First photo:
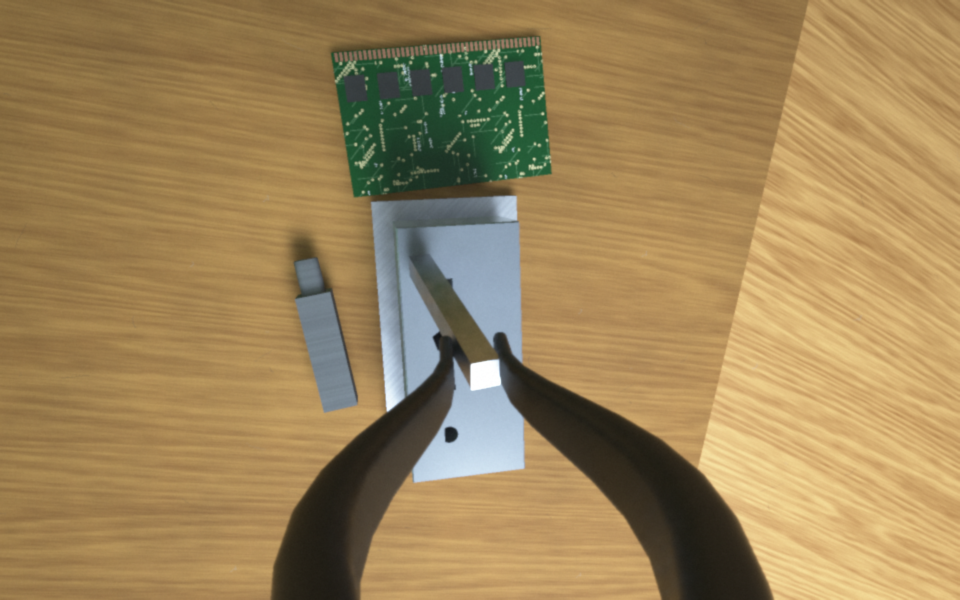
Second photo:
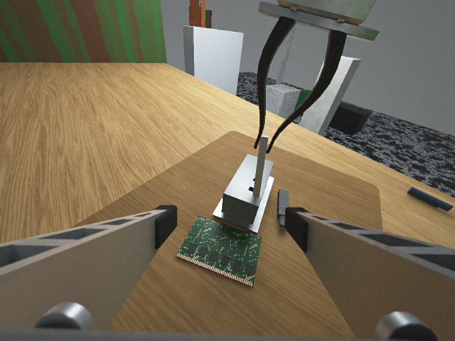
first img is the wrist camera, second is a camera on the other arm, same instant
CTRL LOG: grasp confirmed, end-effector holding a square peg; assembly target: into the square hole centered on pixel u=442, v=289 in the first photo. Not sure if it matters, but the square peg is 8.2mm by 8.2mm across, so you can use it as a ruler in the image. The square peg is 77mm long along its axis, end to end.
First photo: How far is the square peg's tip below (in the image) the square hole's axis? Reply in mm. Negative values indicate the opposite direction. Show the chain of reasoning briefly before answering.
Tip at [419, 264], square hole at [442, 289]
Gap along the axis ≈ 1.8 mm
Pushed straight in, it lands at [419, 264]
Its miss has a component of 25.8 px up in the image
Scale that way ≈ 2.54 px/mm
Offset = 25.8 / 2.54 = 10.2 mm
Answer: -10.2
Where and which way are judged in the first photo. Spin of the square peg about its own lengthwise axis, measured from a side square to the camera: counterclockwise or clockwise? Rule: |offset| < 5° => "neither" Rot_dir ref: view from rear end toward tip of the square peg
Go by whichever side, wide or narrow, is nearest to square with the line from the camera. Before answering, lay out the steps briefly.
Across its tip, its midline runs from [409, 266] to [429, 263]
Square to the camera, that would run from [410, 270] to [428, 259]
So it's rolled about 26° clockwise
Answer: Clockwise
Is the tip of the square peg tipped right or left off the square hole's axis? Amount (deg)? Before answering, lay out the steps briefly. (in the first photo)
Tip at [419, 264]
50 mm back along its center line: [457, 326]
If it were straight, that would be at [432, 287]
The difference has a component of 25.3 px right
At about 3.28 px/mm, that's 25.3 / 3.28 = 7.7 mm
Its rear end leans asin(7.7 / 50) = 9° that way, so its tip points left
Answer: 9° left
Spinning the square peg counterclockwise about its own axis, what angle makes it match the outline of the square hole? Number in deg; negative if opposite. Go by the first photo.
-1
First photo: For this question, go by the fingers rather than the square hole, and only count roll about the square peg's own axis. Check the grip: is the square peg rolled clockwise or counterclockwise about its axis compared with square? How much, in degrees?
2° clockwise
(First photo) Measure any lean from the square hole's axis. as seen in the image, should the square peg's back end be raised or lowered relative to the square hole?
it should be raised.
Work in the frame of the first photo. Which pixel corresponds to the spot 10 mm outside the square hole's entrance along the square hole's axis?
[445, 294]
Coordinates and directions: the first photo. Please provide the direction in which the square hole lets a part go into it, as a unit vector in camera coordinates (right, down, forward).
[-0.18, -0.20, 0.96]
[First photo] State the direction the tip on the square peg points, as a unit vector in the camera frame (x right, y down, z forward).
[-0.32, -0.43, 0.84]
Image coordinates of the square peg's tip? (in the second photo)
[256, 195]
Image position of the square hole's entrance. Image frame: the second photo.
[251, 189]
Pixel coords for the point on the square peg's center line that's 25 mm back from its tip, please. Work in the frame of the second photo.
[258, 178]
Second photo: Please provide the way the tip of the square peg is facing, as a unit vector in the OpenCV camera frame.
[-0.06, 0.93, 0.37]
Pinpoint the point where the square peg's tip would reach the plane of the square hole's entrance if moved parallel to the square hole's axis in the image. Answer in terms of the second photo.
[255, 196]
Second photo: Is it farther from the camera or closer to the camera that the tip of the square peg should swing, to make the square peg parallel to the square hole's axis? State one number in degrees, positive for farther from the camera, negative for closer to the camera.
16
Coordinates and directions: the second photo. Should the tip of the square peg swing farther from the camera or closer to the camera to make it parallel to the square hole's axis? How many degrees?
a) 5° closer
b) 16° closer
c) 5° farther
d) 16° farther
d
